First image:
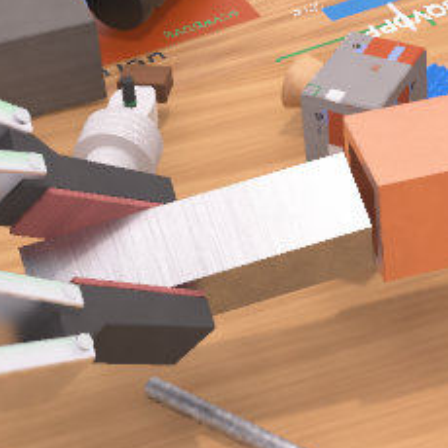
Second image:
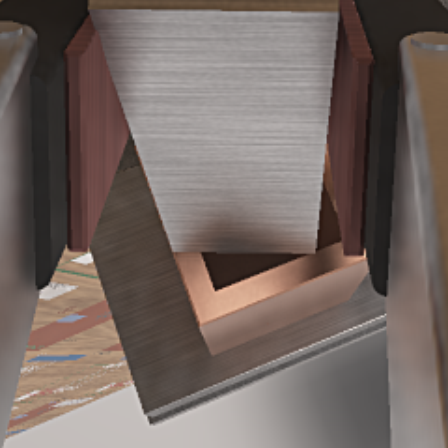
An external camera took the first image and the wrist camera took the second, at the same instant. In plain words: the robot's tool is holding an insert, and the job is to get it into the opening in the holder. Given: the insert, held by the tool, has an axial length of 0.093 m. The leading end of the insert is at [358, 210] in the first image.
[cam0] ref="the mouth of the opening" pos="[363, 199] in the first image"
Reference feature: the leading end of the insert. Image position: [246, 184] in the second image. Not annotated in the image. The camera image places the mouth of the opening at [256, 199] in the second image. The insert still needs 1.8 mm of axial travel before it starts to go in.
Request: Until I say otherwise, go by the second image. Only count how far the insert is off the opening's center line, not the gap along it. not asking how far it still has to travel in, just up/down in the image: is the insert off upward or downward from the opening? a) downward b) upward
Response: b
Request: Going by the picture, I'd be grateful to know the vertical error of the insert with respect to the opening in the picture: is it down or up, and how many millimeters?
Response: Up, 2.3 mm
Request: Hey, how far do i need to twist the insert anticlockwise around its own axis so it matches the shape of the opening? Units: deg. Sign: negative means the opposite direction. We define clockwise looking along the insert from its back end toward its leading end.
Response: 22
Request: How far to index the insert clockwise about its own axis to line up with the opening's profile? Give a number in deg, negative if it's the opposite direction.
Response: -22
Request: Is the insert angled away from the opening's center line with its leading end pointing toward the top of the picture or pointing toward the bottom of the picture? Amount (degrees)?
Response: Down, 6°
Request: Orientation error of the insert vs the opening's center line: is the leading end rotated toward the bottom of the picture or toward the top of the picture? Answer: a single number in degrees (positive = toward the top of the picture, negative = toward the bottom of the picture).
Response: -6
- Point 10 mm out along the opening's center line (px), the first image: [329, 206]
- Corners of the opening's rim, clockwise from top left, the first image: [348, 138], [374, 189], [378, 260], [352, 208]
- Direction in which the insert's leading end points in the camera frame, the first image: [0.93, -0.30, 0.22]
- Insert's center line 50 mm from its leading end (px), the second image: [235, 71]
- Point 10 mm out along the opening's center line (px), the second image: [256, 187]
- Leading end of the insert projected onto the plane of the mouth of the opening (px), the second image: [246, 186]
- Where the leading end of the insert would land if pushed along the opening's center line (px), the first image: [364, 209]
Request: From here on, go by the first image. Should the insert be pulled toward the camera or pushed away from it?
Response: pulled
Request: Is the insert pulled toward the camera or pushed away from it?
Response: pushed
